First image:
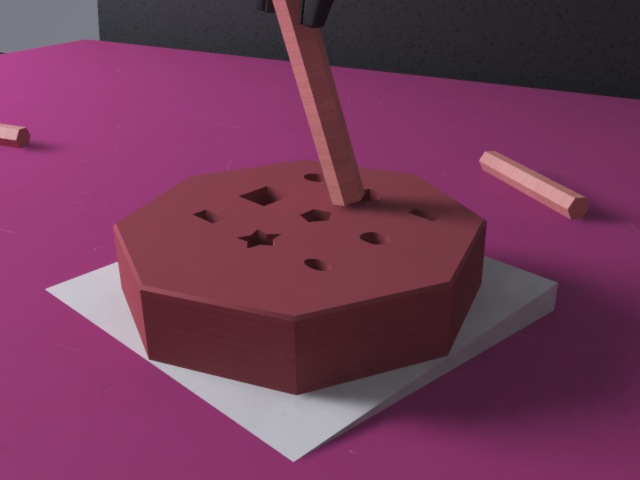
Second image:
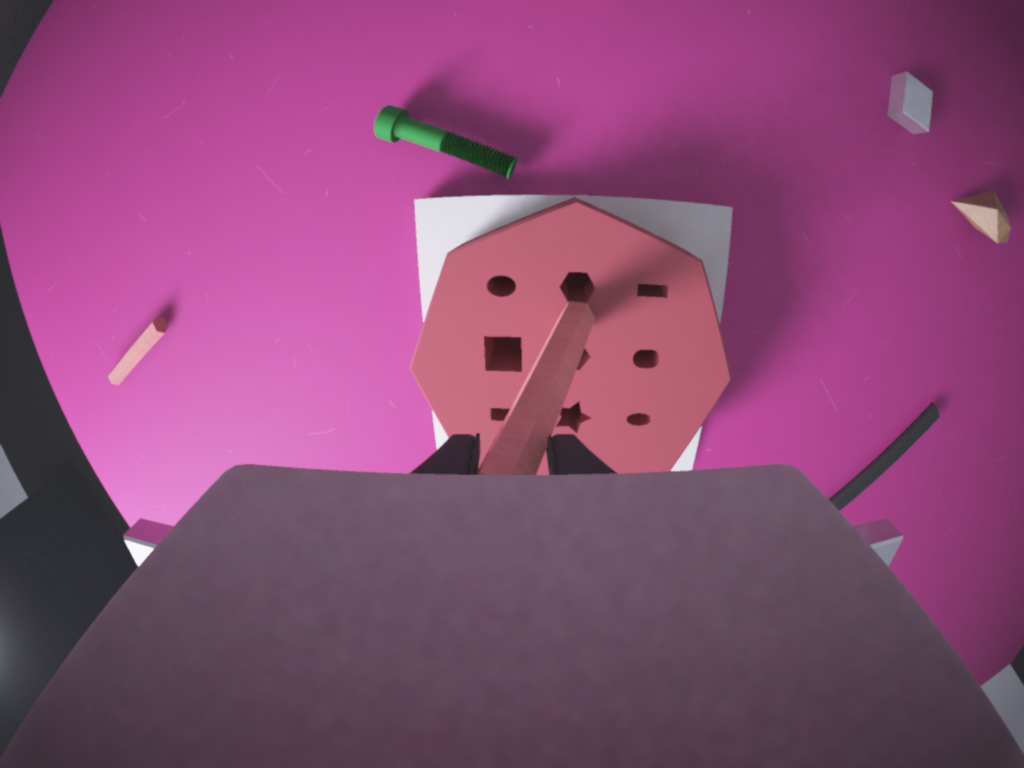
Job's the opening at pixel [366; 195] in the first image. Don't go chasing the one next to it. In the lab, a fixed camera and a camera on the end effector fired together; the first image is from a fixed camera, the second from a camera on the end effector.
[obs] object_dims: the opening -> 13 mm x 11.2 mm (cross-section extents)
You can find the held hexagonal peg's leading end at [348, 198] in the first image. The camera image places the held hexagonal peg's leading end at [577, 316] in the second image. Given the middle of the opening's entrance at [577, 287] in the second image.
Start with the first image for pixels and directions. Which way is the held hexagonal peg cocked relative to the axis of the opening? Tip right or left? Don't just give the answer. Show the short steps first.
Tip at [348, 198]
50 mm back along its center line: [310, 65]
If it were straight, that would be at [349, 60]
The difference has a component of 38.6 px left
At about 2.96 px/mm, that's 38.6 / 2.96 = 13.0 mm
Its tail end leans asin(13.0 / 50) = 15° that way, so its tip points right
=> right

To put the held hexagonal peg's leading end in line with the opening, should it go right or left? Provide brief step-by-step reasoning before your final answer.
Tip at [348, 198], opening at [366, 195]
Gap along the axis ≈ 1.7 mm
Pushed straight in, it lands at [348, 203]
Its miss has a component of 17.8 px left
Scale that way ≈ 2.71 px/mm
Offset = 17.8 / 2.71 = 6.6 mm
=> right

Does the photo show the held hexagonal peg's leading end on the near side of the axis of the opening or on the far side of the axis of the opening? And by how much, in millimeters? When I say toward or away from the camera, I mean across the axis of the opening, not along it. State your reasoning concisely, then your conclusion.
The first image: tip at [348, 198], opening at [366, 195]
The second image: tip at [577, 316], opening at [577, 287]
Let g be the gap along the axis, d the offset away from the first image's camera, and s the offset to the right in the first image
s ≈ -6.6 mm
In the first image it looks -1.3 mm out along the axis: 0.93 g + 0.37 d = -1.3
In the second image it looks 10.2 mm out along the axis: 0.23 g - 0.8 d - 0.55 s = 10.2
Solving: g = 1.7 mm, d = -7.7 mm
=> 7.7 mm to the near side

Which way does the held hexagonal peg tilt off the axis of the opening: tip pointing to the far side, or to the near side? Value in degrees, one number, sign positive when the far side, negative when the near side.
-1

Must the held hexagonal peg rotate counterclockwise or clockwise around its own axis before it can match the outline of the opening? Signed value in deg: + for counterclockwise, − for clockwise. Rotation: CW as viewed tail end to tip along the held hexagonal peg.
1
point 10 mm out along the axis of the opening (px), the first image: [367, 169]
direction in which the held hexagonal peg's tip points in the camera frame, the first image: [0.27, 0.88, 0.38]
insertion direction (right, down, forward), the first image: [0.01, 0.90, 0.43]
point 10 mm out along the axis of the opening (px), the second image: [578, 294]
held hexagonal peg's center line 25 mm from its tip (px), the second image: [562, 350]
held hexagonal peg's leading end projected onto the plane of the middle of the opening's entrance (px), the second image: [577, 314]

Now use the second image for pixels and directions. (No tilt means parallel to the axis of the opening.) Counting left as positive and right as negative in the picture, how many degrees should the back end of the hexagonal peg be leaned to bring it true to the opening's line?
-13°

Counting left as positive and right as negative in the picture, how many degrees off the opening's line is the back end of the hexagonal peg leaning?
13°
